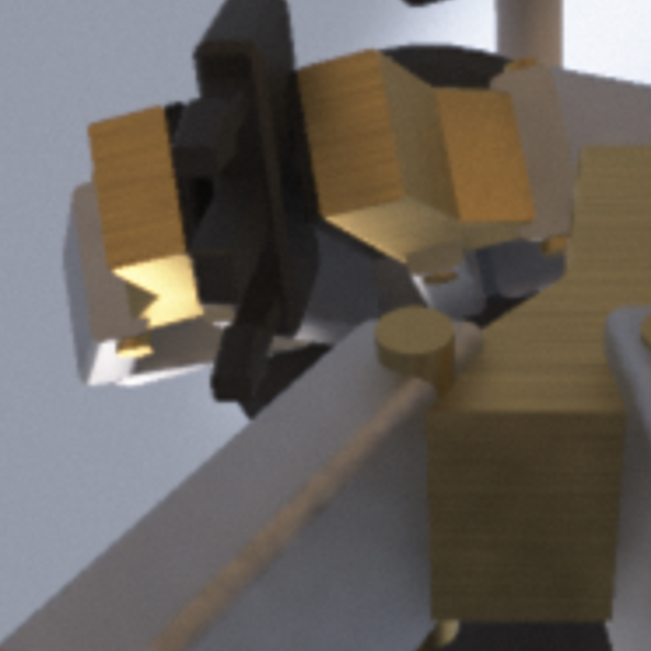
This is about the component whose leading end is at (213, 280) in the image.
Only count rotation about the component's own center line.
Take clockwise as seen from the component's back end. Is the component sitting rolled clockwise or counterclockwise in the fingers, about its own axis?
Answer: counterclockwise

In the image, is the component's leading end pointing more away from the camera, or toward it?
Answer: toward
